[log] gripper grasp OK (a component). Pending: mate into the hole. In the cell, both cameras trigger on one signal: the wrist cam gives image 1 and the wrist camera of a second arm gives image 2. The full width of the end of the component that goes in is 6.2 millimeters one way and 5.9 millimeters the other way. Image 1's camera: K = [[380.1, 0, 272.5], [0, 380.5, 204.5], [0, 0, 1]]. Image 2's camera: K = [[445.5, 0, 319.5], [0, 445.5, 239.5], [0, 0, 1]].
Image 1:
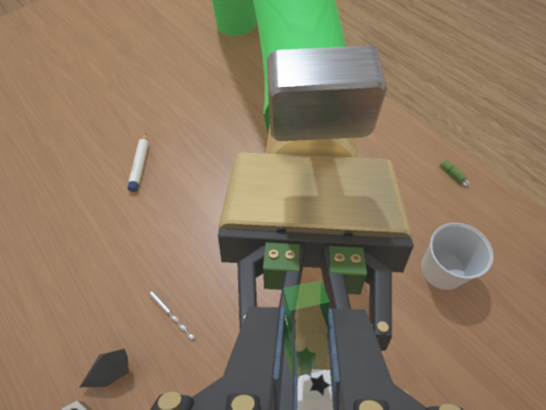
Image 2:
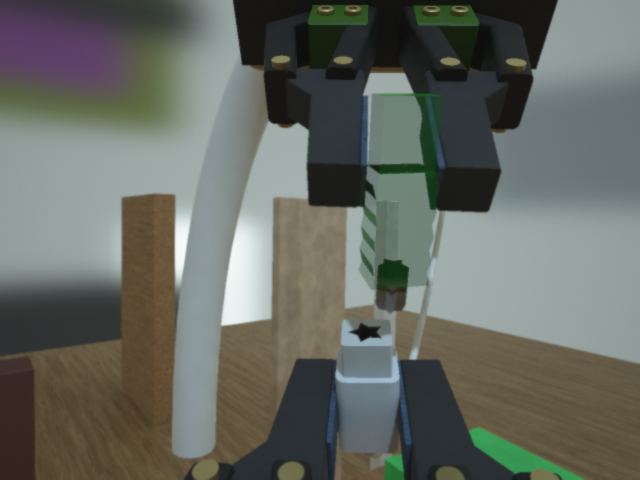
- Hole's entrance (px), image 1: [319, 384]
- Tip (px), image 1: [305, 370]
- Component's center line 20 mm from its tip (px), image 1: [305, 339]
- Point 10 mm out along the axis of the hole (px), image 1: [321, 371]
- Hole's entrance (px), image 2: [366, 332]
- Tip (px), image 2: [389, 308]
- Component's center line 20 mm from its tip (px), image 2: [396, 218]
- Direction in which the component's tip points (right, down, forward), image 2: [-0.01, 0.93, 0.36]
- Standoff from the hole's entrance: 6.9 mm
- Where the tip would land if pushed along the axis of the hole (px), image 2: [389, 335]
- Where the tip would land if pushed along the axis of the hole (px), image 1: [304, 379]

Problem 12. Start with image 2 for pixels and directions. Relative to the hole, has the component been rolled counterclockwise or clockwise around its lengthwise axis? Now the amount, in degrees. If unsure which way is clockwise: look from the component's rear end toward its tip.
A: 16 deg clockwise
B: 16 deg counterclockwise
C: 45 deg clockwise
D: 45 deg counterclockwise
B

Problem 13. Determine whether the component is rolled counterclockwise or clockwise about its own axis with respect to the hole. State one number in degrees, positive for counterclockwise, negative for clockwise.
16

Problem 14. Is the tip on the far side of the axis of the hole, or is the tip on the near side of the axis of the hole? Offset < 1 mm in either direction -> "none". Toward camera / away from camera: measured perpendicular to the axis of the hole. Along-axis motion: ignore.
Near side

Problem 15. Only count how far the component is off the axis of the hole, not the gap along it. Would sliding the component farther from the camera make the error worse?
No

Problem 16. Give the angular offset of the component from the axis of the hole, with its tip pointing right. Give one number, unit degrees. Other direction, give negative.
-4

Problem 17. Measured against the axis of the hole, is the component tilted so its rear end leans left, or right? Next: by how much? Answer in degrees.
4 deg right

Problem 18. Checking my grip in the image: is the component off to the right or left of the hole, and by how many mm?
Right, 5.1 mm

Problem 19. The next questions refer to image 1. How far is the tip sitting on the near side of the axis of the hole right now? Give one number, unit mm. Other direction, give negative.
-0.5
